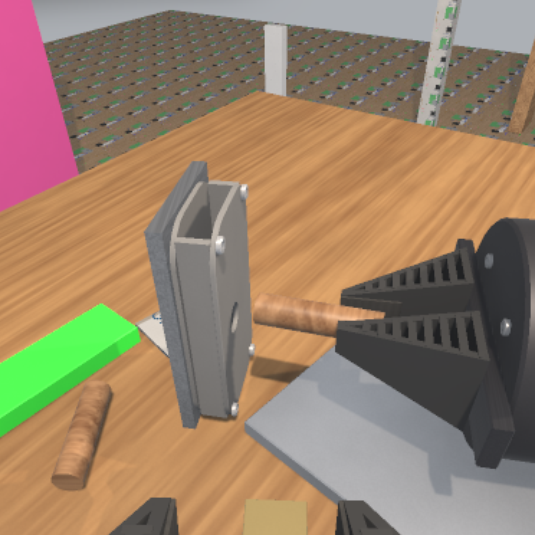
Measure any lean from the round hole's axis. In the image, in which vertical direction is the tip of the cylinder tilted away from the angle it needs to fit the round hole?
Up
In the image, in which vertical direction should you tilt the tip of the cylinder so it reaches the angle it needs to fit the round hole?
Down
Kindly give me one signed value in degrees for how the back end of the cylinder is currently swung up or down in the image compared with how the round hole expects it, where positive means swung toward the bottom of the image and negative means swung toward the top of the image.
+4°
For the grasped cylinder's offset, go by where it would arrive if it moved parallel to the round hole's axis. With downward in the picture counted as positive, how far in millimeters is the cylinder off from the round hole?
-4.4 mm
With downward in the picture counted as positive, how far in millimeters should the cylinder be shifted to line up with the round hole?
+4.4 mm
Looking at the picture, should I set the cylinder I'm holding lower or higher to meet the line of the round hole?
lower
